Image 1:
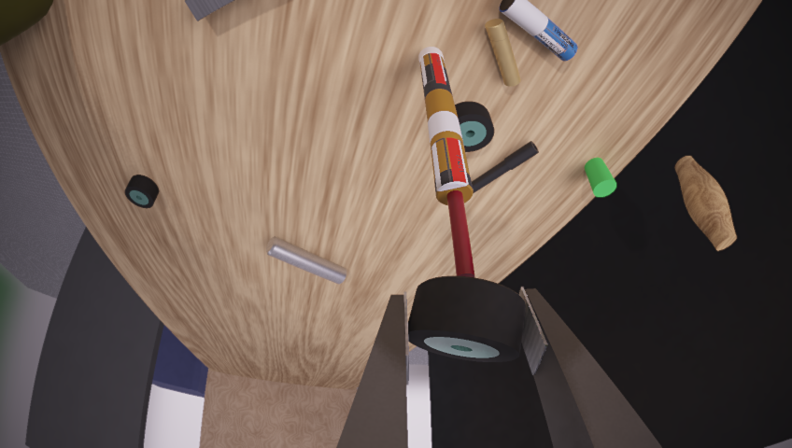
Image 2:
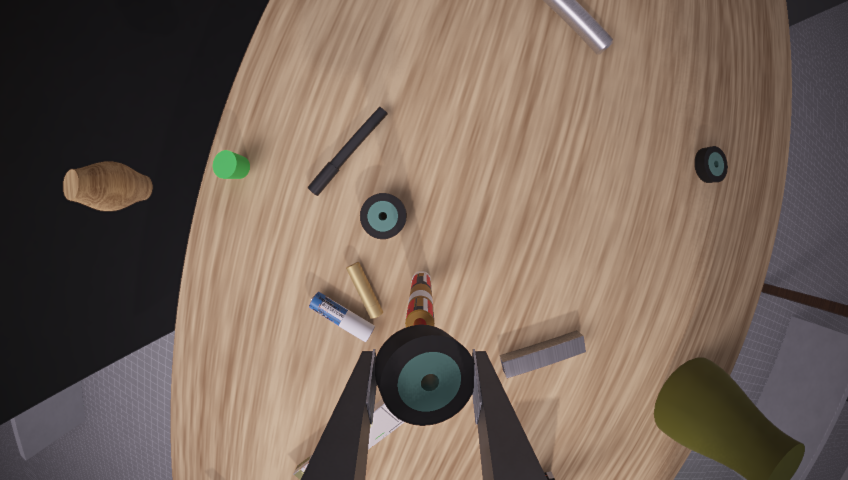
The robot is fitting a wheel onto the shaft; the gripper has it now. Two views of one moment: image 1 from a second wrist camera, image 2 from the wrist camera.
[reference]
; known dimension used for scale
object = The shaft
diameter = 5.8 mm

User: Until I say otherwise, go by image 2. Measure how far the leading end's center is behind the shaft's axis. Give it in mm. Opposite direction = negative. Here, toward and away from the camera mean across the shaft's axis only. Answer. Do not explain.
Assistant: 3.1
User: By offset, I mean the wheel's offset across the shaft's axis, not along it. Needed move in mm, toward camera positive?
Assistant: 3.1 mm
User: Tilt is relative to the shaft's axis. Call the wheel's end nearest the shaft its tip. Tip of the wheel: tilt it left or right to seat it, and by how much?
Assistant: Right by 15°
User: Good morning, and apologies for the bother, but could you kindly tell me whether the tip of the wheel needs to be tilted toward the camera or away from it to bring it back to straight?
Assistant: Toward
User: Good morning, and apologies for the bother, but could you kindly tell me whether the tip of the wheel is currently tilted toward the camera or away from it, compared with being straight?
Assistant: Away
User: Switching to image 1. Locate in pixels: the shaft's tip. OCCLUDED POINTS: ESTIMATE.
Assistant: (465, 277)
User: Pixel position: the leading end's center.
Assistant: (470, 298)
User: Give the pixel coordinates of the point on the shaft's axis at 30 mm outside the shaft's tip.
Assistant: (475, 374)
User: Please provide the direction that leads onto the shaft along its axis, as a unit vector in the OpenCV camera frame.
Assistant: [-0.01, -0.82, 0.58]
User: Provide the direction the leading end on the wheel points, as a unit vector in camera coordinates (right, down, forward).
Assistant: [0.25, -0.83, 0.50]
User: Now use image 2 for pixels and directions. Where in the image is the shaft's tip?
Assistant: (419, 350)
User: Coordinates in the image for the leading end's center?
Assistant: (418, 367)
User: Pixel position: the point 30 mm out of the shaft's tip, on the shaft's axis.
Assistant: (417, 386)
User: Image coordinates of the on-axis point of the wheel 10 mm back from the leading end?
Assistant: (425, 377)
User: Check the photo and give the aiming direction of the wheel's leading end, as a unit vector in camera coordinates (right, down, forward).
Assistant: [-0.26, -0.02, 0.97]
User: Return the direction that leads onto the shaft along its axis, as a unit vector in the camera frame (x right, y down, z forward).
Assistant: [0.00, -0.09, 1.00]
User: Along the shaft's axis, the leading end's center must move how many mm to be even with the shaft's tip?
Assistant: 8.4 mm
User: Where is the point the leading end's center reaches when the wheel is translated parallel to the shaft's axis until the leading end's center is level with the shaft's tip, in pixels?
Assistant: (418, 357)
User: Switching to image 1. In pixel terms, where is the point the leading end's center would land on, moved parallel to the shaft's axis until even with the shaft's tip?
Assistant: (467, 273)
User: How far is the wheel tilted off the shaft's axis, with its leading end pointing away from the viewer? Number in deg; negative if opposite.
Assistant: 0
